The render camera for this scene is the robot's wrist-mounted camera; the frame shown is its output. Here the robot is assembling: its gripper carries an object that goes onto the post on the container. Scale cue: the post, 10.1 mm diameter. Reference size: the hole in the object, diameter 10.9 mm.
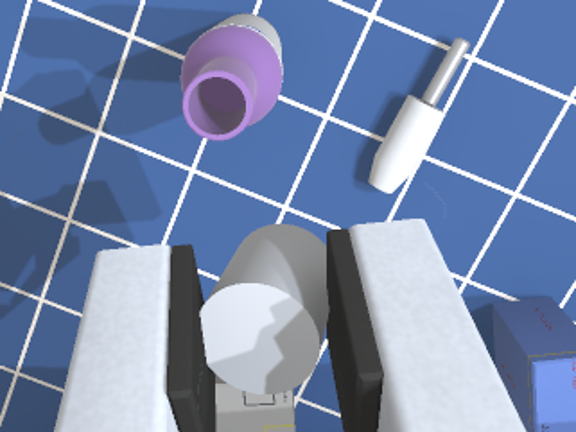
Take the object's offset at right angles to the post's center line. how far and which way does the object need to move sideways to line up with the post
13 mm left
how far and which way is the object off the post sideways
13 mm right
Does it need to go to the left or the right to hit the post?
left
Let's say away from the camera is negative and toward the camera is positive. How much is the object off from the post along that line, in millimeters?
-20 mm
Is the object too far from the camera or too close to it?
Too far from the camera, by 20 mm.
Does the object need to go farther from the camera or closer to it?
Closer to the camera, by 20 mm.
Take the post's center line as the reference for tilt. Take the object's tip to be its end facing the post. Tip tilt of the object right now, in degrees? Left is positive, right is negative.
-10°
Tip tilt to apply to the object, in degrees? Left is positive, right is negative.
+10°
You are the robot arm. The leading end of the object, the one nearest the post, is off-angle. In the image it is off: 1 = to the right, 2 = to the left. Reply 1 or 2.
1
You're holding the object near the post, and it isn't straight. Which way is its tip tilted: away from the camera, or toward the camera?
toward
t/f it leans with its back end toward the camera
false
